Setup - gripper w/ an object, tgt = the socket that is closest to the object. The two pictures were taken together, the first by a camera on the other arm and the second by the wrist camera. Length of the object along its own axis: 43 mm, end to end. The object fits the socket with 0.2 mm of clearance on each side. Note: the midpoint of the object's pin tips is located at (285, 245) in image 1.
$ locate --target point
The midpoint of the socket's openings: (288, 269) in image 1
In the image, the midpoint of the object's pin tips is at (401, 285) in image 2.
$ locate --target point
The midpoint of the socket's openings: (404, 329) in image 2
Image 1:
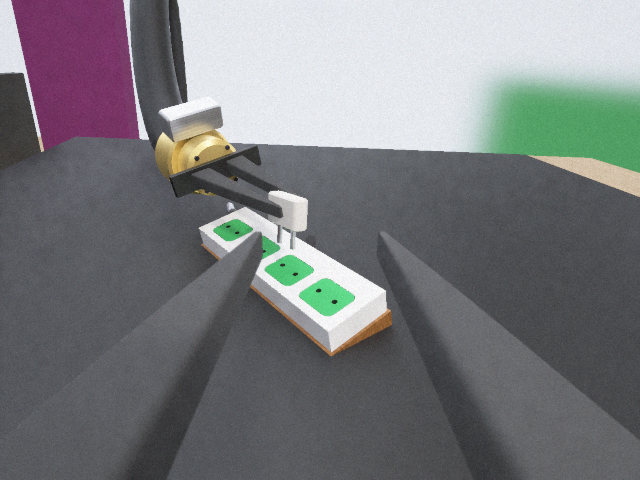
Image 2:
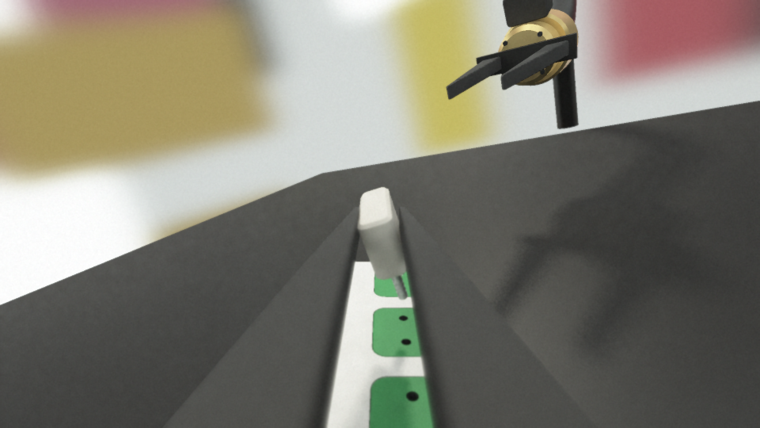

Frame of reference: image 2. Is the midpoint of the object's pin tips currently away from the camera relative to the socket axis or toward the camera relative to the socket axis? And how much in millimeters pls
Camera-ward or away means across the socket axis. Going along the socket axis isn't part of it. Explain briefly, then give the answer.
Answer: Image 2: tip at (401, 285), socket at (404, 329)
Image 1: tip at (285, 245), socket at (288, 269)
Let g be the gap along the axis, d the offset away from image 2's camera, and s the offset to the right in image 2
s ≈ -1.8 mm
In image 2 it looks 19.5 mm out along the axis: 0.82 g + 0.57 d = 19.5
In image 1 it looks 19.7 mm out along the axis: 0.8 g - 0.54 d - 0.25 s = 19.7
Solving: g = 23.9 mm, d = -0.2 mm
Answer: 0.2 mm toward
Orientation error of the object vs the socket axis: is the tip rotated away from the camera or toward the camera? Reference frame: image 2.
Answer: Away
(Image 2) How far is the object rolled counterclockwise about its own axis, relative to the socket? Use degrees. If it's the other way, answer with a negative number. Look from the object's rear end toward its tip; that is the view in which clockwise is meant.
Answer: 0
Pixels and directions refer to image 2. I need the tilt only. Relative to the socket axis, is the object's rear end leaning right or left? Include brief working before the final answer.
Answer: Tip at (401, 285)
30 mm back along its center line: (382, 229)
If it were straight, that would be at (403, 224)
The difference has a component of 20.1 px left
At about 2.27 px/mm, that's 20.1 / 2.27 = 8.9 mm
Its rear end leans asin(8.9 / 30) = 17° that way, so its tip points right
Answer: Left
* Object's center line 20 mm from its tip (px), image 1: (286, 222)
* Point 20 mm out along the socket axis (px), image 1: (285, 250)
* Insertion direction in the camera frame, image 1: [0.12, 0.83, 0.55]
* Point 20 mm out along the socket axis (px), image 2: (405, 292)
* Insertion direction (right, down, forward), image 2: [0.00, 0.96, 0.28]
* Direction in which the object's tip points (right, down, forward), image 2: [0.30, 0.88, 0.36]
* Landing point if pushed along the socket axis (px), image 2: (401, 329)
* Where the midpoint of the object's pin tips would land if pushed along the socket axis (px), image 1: (290, 268)
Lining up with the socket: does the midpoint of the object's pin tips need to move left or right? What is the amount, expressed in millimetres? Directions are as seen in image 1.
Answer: 1.5 mm left
